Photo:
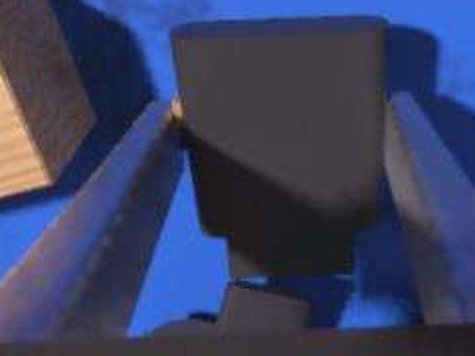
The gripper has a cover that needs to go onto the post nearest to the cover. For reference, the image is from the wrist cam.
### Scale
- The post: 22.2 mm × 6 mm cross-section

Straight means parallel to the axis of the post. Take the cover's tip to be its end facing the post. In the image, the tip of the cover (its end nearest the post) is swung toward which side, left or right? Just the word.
right
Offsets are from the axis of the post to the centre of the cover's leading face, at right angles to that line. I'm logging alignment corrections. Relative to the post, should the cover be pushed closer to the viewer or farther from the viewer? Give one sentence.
It should be pushed farther from the viewer.
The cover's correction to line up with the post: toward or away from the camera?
Away
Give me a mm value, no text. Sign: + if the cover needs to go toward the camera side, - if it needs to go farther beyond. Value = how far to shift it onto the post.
-4.4
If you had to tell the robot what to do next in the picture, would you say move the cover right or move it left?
I'd say move it left.
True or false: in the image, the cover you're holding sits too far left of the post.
False
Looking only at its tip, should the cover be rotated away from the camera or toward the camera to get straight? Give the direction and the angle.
Toward the camera, 4°
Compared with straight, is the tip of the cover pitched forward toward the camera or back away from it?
The tip is pitched back away from the camera.
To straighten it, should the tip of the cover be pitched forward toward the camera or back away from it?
The tip should be pitched forward toward the camera.
